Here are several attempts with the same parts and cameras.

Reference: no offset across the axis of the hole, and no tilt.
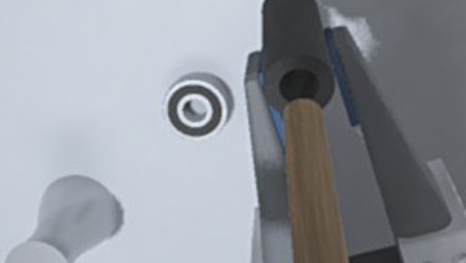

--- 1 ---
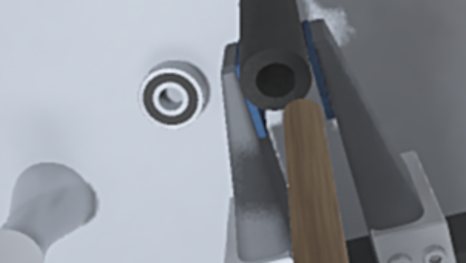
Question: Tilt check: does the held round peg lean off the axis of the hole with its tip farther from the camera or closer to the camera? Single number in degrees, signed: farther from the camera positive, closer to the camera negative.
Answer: 1.8

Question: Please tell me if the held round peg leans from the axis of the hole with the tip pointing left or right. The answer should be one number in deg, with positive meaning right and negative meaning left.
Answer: 1.3

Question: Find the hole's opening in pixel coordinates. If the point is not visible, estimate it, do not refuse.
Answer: [275, 80]

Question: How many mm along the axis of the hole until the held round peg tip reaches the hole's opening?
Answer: 10.4 mm
